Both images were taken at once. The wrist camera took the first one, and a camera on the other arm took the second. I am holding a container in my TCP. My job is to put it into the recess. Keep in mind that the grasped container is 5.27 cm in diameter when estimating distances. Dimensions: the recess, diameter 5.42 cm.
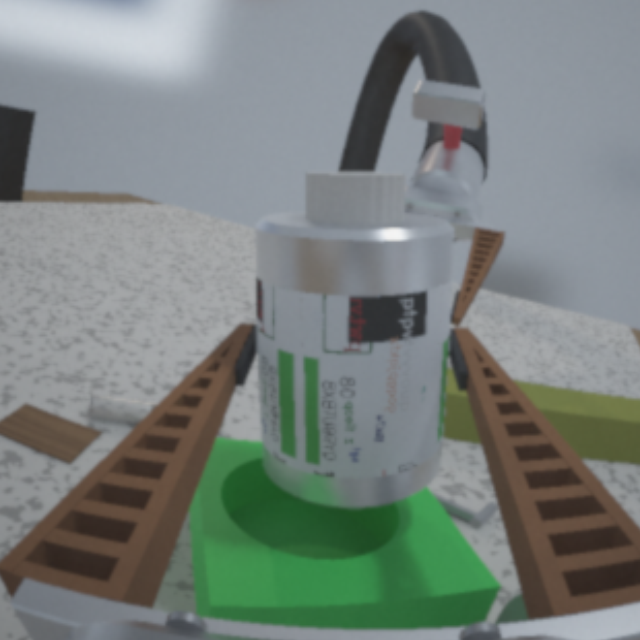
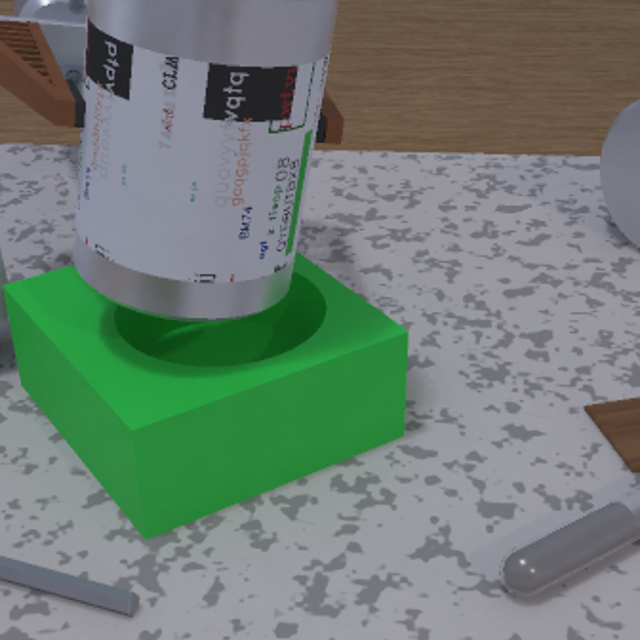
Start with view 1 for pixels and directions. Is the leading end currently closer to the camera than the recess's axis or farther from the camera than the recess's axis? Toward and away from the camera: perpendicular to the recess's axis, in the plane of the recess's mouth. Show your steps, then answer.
View 1: leading end at (351, 462), recess at (311, 501)
View 2: leading end at (182, 274), recess at (220, 309)
Let g be the gap along the axis, d the offset away from view 1's camera, and s the offset to the right in view 1
s ≈ 9.3 mm
In view 1 it looks 14.3 mm out along the axis: 0.82 g + 0.57 d - 0.02 s = 14.3
In view 2 it looks 9.0 mm out along the axis: 0.87 g - 0.49 d - 0.06 s = 9.0
Solving: g = 14.0 mm, d = 5.3 mm
Answer: farther
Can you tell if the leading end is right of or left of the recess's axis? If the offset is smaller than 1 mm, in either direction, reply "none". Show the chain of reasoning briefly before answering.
Leading end at (351, 462), recess at (311, 501)
Gap along the axis ≈ 14.0 mm
Pushed straight in, it lands at (343, 499)
Its miss has a component of 30.9 px right
Scale that way ≈ 3.31 px/mm
Offset = 30.9 / 3.31 = 9.3 mm
Answer: right
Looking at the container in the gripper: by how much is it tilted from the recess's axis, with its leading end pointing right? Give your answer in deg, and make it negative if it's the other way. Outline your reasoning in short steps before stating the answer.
Leading end at (351, 462)
50 mm back along its center line: (353, 303)
If it were straight, that would be at (387, 306)
The difference has a component of 33.6 px left
At about 3.67 px/mm, that's 33.6 / 3.67 = 9.2 mm
Its back end leans asin(9.2 / 50) = 11° that way, so its leading end points right
Answer: +11
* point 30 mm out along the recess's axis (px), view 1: (328, 417)
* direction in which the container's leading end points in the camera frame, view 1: [-0.02, 1.00, 0.08]
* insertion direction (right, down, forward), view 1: [-0.20, 0.98, 0.07]
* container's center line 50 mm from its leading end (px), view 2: (206, 68)
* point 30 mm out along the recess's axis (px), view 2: (213, 200)
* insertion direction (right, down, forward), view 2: [0.03, 0.80, 0.60]
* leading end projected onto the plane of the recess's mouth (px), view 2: (186, 323)
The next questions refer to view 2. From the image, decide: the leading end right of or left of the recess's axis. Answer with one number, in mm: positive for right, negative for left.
-8.8
